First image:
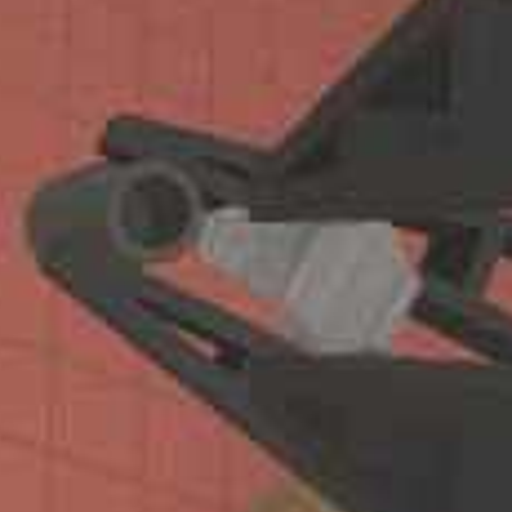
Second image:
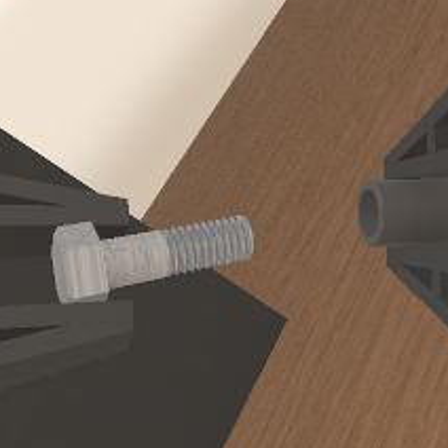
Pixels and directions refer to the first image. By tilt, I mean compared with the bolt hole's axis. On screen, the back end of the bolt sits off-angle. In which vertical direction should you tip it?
Up

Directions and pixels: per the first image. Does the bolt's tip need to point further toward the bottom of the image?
Yes

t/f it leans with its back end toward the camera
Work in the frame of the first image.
false

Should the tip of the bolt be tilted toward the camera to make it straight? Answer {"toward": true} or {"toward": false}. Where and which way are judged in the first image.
{"toward": false}

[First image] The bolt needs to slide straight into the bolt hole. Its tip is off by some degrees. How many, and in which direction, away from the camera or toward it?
2 degrees, toward the camera.

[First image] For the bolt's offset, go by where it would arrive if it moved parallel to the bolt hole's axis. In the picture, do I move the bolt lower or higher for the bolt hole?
Move it higher in the picture.

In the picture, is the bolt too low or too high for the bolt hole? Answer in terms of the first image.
It's too low in the picture.

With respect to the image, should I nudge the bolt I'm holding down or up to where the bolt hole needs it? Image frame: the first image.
up
